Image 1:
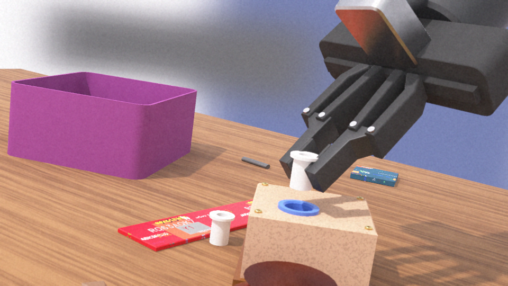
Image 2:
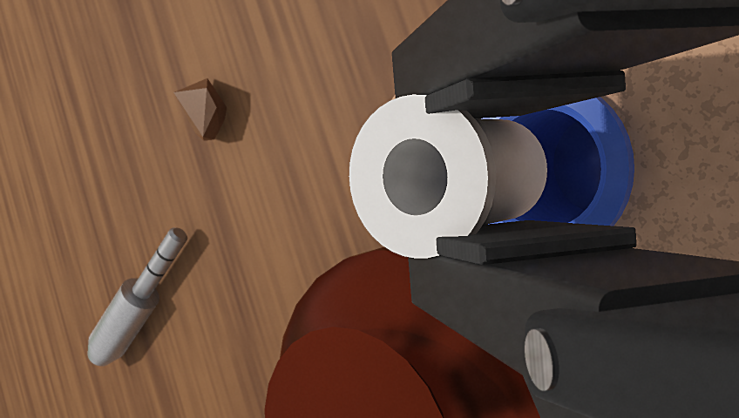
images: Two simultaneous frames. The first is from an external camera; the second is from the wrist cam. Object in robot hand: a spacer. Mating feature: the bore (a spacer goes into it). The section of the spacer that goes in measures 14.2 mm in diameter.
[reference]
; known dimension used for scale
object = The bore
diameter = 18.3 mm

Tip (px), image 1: [300, 187]
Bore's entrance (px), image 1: [298, 205]
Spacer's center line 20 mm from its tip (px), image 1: [305, 157]
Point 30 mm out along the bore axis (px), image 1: [305, 161]
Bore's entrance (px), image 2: [539, 169]
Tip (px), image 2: [499, 170]
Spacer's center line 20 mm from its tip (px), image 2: [423, 176]
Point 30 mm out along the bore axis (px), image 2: [438, 178]
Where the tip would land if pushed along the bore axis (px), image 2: [535, 167]
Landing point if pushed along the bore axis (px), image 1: [297, 205]

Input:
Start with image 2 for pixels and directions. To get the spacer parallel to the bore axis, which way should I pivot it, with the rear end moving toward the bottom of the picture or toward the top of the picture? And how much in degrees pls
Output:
0.0°
